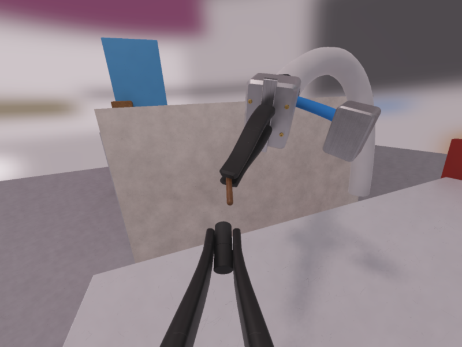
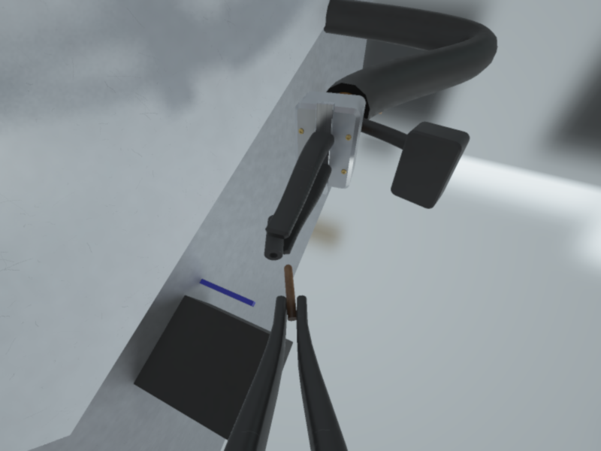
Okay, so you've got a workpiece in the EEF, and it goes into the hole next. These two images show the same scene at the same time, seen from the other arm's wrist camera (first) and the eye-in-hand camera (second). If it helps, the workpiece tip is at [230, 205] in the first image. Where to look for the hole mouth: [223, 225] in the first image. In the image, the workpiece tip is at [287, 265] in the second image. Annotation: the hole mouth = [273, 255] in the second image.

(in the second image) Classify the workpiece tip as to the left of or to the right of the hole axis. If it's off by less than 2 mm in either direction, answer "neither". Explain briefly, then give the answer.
Leading end at [287, 265], hole at [273, 255]
Gap along the axis ≈ 10.2 mm
Pushed straight in, it lands at [288, 250]
Its miss has a component of 14.5 px to the right
Scale that way ≈ 1.74 px/mm
Offset = 14.5 / 1.74 = 8.3 mm
Final answer: right

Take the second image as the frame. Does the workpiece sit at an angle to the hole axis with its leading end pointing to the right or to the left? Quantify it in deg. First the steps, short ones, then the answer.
Leading end at [287, 265]
20 mm back along its center line: [290, 299]
If it were straight, that would be at [286, 299]
The difference has a component of 3.8 px to the right
At about 2.05 px/mm, that's 3.8 / 2.05 = 1.9 mm
Its tail end leans asin(1.9 / 20) = 5° that way, so its leading end points to the left
Final answer: 5 deg left

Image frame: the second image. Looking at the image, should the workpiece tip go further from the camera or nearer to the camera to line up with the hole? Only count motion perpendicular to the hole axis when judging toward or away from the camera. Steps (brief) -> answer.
The second image: leading end at [287, 265], hole at [273, 255]
The first image: leading end at [230, 205], hole at [223, 225]
Let g be the gap along the axis, d the offset away from the second image's camera, and s the offset to the right in the second image
s ≈ 8.4 mm
In the second image it looks 4.7 mm out along the axis: 0.81 g + 0.58 d - 0.02 s = 4.7
In the first image it looks 4.8 mm across the axis (right is positive): -0.99 d - 0.12 s = 4.8
Solving: g = 10.2 mm, d = -5.9 mm
Final answer: further
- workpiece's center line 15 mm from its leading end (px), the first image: [229, 188]
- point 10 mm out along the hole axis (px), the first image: [223, 213]
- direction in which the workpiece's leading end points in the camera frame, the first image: [0.05, 0.72, -0.69]
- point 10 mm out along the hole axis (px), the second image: [272, 270]
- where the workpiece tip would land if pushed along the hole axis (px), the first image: [230, 217]

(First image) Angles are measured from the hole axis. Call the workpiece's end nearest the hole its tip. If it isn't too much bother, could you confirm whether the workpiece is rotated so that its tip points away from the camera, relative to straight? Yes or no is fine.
Yes

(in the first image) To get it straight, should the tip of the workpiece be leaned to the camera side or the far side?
Lean it 5° to the camera side.
